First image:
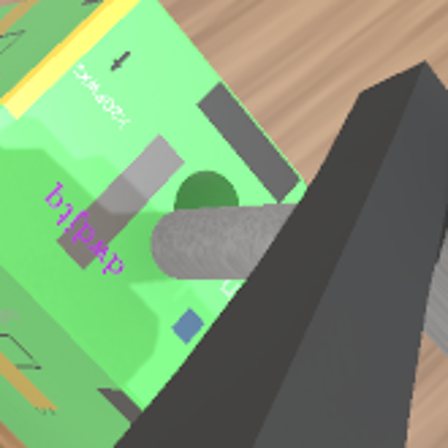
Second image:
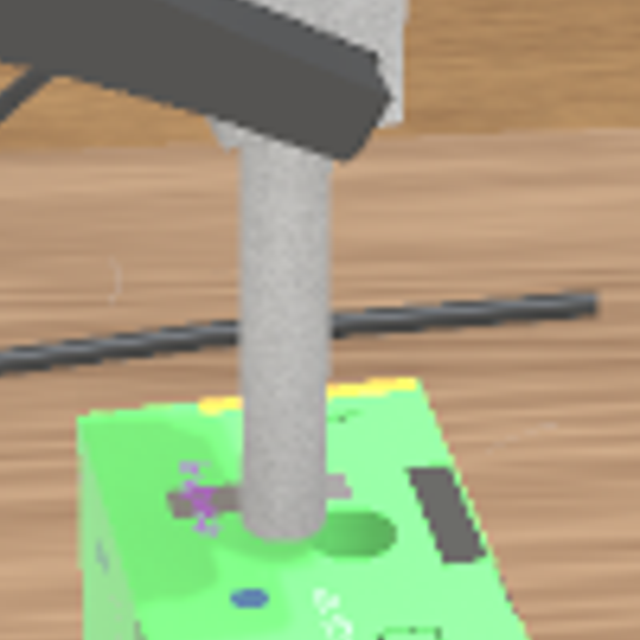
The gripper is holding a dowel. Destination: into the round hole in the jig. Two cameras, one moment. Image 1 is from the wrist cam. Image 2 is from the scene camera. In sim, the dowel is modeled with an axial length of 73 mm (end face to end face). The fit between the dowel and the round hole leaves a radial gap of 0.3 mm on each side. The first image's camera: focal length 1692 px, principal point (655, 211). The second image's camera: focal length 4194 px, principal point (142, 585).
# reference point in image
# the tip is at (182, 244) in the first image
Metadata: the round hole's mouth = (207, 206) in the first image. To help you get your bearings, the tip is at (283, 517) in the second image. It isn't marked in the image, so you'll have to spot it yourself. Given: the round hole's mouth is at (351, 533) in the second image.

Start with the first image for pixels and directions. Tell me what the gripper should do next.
Move the dowel 0.42 cm toward the top of the picture and 0.51 cm away from the viewer. Then guide it straight in.

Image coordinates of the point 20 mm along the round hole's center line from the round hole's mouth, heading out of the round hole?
(305, 200)

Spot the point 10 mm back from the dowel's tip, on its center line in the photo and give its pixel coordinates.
(230, 242)

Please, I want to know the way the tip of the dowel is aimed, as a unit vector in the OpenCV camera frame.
[-0.72, 0.03, 0.69]

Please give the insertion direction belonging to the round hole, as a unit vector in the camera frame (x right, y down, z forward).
[-0.72, 0.03, 0.69]

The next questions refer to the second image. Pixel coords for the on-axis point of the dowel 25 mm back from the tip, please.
(285, 294)

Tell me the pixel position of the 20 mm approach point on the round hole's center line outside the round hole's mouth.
(355, 358)

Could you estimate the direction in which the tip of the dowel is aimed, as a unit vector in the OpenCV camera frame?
[0.01, 0.80, 0.60]

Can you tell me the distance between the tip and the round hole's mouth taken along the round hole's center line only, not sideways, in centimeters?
0.27

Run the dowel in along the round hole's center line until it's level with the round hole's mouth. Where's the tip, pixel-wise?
(283, 540)

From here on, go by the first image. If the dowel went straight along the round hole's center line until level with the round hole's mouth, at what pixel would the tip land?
(169, 244)
